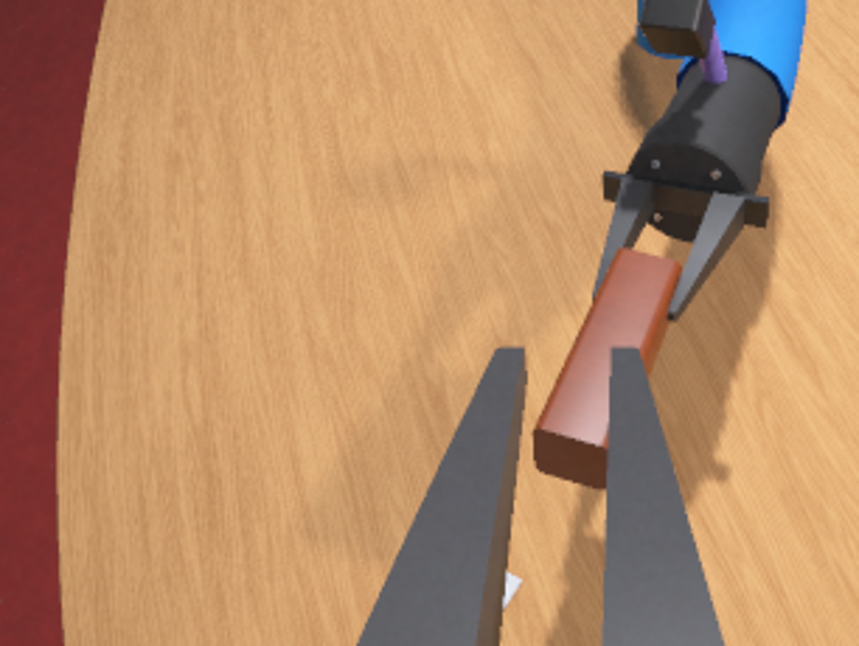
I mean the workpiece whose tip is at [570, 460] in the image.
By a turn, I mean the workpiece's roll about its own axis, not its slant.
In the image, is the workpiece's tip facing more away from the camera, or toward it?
toward
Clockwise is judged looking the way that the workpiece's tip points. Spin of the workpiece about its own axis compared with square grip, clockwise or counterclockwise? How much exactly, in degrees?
counterclockwise, 6.2 degrees
